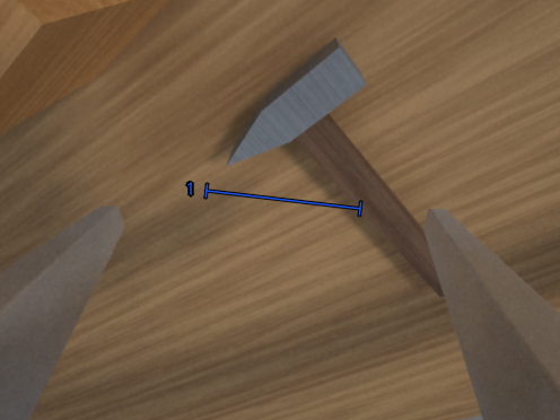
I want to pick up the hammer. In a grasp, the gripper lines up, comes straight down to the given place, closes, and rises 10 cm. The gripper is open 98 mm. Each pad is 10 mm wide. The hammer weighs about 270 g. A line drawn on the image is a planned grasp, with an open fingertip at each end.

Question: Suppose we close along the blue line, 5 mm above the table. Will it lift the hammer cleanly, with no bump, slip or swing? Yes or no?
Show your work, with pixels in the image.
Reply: Open fingertips: (206, 190) and (360, 208)
Way in: a finger hits the hammer at (369, 215).
Answer: No
